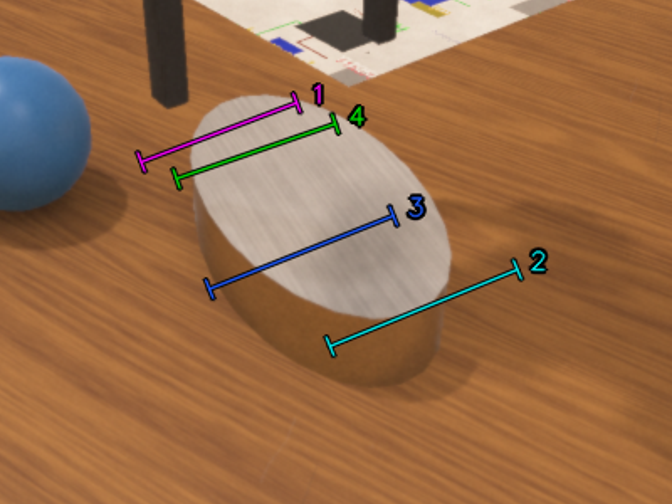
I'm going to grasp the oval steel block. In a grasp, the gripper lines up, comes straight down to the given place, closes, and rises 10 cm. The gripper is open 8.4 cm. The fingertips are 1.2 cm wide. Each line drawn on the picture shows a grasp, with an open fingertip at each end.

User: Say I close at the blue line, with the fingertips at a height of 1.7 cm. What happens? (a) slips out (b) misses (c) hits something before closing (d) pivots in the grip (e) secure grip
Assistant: c
